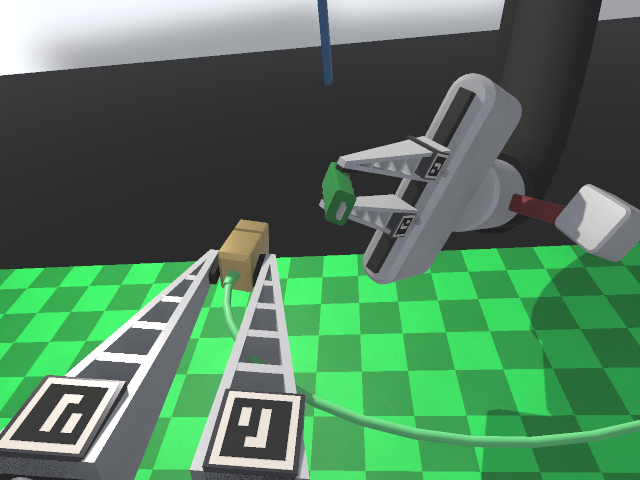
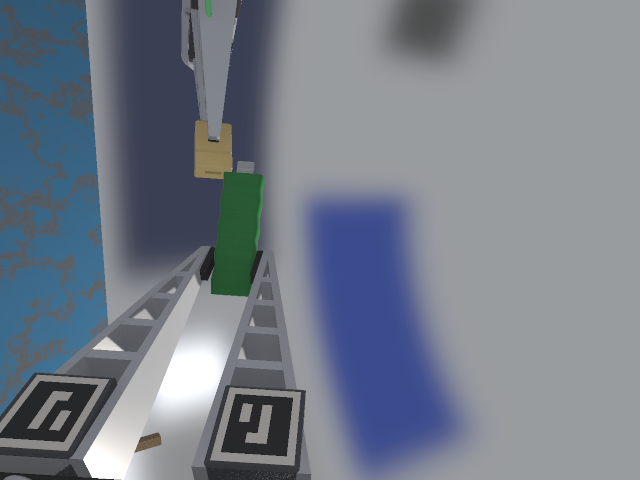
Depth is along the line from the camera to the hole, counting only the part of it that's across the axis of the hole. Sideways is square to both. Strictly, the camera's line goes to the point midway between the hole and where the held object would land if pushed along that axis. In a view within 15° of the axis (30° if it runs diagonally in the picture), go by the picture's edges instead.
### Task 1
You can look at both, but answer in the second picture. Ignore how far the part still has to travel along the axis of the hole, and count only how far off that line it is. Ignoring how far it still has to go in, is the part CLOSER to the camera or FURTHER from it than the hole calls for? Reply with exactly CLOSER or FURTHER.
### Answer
CLOSER
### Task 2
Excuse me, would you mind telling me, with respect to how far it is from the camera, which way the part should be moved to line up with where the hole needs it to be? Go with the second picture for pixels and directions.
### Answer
Farther from the camera
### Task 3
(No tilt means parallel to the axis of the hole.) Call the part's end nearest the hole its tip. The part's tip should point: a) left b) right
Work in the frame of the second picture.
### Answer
a
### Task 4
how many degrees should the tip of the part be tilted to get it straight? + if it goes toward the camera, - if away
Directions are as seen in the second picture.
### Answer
-10°
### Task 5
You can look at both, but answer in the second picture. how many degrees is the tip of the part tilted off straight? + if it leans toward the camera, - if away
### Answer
+10°
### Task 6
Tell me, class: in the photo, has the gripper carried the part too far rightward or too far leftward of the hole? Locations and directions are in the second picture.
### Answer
It has carried it too far rightward.
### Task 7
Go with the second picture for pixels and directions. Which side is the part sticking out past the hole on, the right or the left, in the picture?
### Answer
right
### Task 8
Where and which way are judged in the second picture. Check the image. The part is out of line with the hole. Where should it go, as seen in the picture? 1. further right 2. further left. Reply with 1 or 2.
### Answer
2
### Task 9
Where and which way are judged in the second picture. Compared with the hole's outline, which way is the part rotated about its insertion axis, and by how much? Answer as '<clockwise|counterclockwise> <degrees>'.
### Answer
counterclockwise 19
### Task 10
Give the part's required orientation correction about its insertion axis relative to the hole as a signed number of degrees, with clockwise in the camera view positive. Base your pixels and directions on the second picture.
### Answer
19°
